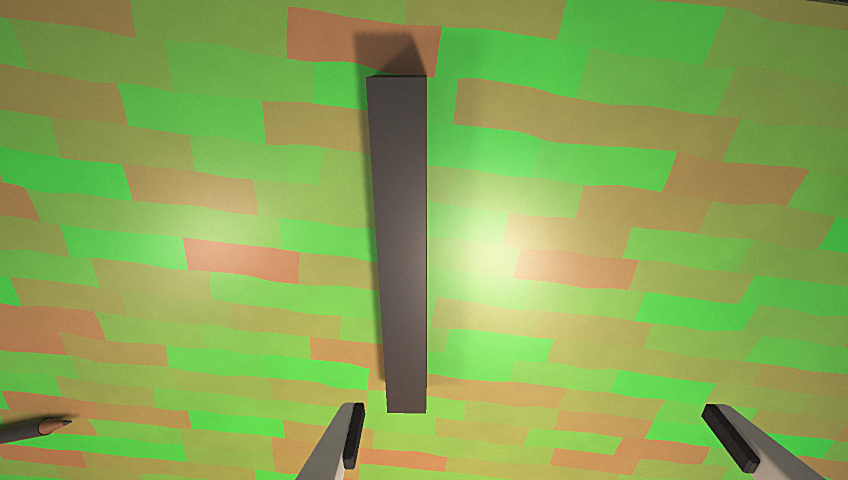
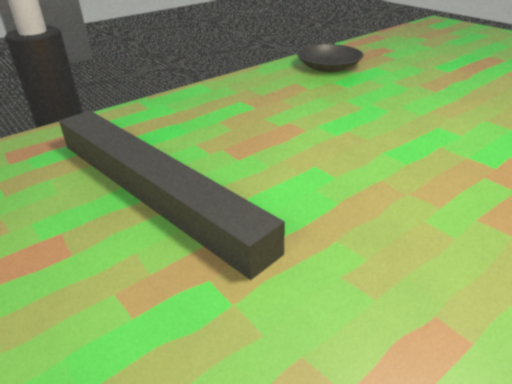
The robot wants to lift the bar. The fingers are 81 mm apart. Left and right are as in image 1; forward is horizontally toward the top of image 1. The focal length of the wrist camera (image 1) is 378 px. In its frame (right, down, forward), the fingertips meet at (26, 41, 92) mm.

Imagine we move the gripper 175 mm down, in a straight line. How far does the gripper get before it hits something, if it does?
About 160 mm

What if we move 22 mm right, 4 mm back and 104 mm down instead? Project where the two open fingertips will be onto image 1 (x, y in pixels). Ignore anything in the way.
(444, 239) and (610, 237)

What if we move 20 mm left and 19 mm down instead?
(306, 352) and (588, 352)

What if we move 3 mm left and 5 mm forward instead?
(350, 393) and (694, 394)

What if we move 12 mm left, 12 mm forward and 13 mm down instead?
(326, 334) and (638, 333)

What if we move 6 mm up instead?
(360, 430) and (720, 432)

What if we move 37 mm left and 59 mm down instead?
(295, 278) and (504, 277)
